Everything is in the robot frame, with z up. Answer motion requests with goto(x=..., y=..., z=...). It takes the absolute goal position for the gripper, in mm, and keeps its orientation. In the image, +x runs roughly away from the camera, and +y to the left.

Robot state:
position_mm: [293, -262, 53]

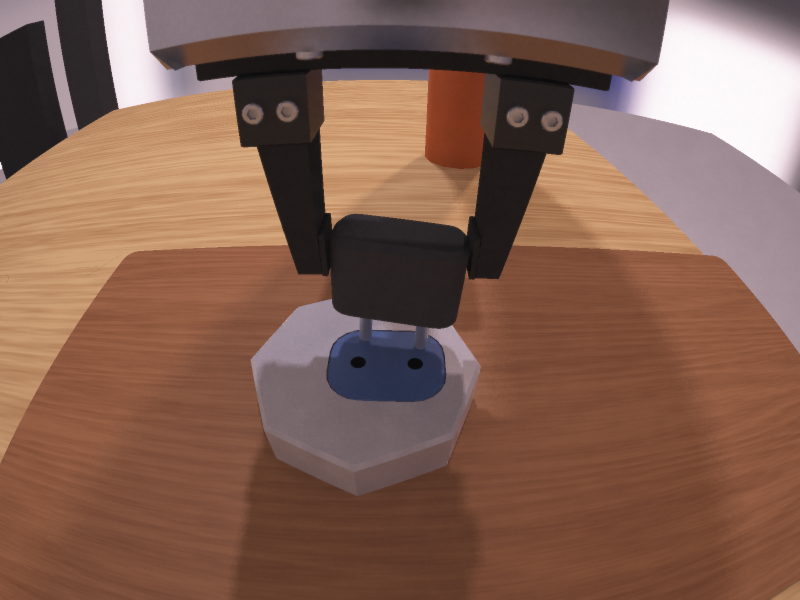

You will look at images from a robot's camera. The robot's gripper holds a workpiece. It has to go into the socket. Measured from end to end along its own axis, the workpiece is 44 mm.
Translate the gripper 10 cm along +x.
goto(x=393, y=-262, z=53)
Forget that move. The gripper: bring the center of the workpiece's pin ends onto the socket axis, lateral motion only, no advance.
goto(x=284, y=-260, z=53)
